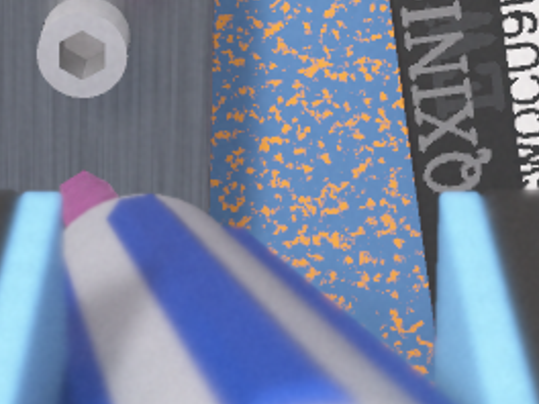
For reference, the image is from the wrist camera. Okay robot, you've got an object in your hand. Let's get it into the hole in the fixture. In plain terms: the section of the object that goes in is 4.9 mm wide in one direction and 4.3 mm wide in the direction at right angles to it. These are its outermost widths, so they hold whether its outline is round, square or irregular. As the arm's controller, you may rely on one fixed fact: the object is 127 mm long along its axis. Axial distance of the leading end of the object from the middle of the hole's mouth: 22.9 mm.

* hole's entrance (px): x=81, y=55
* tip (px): x=84, y=197
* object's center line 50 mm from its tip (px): x=127, y=274
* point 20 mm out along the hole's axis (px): x=63, y=132
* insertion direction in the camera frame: [0.00, -0.25, 0.97]
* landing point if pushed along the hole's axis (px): x=103, y=102
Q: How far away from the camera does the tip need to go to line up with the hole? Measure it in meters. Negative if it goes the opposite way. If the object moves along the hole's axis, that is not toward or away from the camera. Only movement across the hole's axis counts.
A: -0.0044
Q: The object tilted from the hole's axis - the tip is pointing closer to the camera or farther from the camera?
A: farther
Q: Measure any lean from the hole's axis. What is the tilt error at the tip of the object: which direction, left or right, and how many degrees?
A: Left, 4°
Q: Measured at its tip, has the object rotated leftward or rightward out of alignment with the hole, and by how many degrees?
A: Leftward, 4°
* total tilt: 20°
